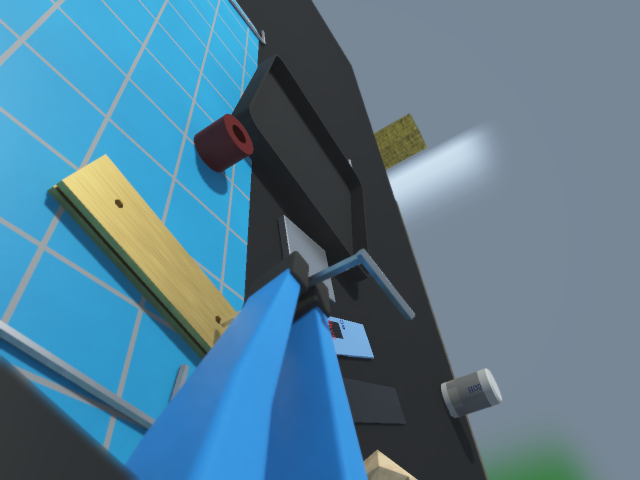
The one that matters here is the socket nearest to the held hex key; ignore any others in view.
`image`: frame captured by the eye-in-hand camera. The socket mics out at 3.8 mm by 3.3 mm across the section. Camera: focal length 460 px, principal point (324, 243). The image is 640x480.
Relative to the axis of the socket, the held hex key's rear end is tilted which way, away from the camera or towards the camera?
Towards

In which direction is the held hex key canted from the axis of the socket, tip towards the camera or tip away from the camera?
Away

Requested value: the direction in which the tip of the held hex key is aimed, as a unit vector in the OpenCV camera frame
[-0.71, 0.38, 0.59]

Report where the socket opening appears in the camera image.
(218, 319)

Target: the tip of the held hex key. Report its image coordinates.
(223, 323)

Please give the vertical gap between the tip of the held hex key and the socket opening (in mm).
3.1 mm

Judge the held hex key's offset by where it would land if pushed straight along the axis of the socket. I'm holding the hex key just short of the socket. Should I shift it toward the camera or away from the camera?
I should shift it away from the camera.

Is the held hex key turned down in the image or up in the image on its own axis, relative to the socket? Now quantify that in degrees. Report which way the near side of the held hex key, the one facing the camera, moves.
Hard to tell from this view: somewhere between 37 deg up and 8 deg down. I'd look again from closer, or from another side.
